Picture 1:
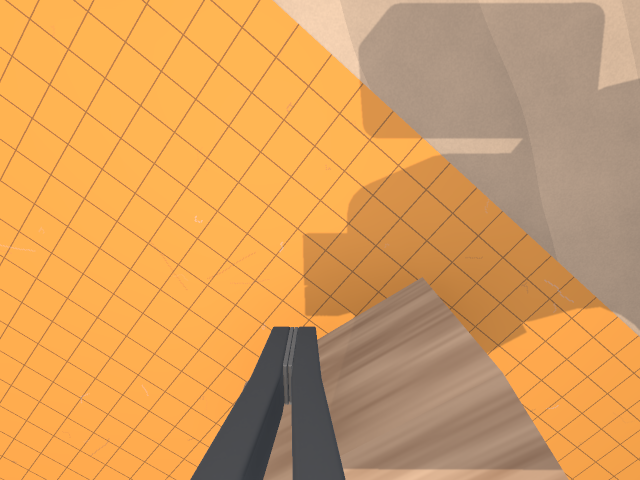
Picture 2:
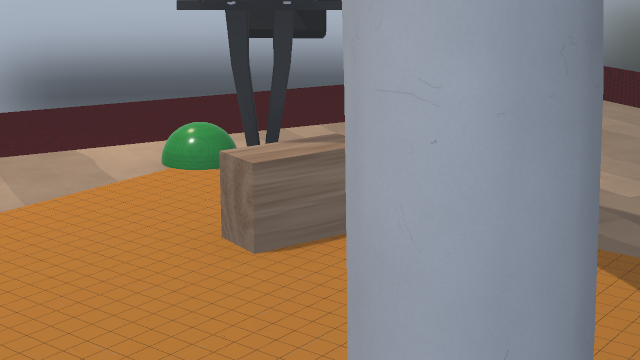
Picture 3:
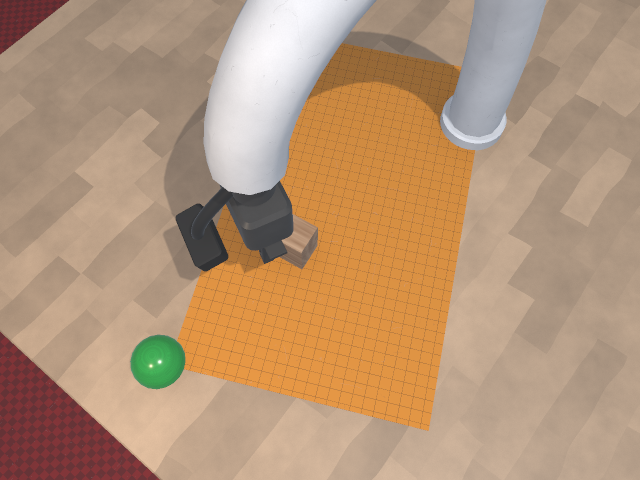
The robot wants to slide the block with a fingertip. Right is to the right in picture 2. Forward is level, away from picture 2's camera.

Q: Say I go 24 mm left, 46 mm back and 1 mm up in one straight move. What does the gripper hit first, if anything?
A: The block
